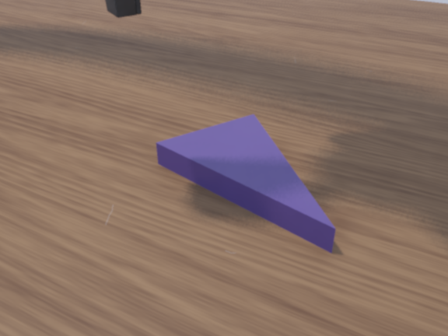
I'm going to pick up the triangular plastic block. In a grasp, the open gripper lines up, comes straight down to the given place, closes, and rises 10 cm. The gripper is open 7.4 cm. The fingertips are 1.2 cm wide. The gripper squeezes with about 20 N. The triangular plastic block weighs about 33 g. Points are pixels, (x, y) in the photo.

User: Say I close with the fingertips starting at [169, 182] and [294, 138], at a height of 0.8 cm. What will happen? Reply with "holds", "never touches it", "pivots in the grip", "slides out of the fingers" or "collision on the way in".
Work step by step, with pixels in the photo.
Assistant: Way in: clear.
The fingers overlap it by 0.5 cm from their tips.
Width at the pads: 4.5 cm
Once gripped, the pads press on it about 15° from head-on.
Weight: about 33 g
Center of mass: [241, 165], 0.5 cm horizontally from the middle of where it's gripped
The pads can hold that.
Answer: holds
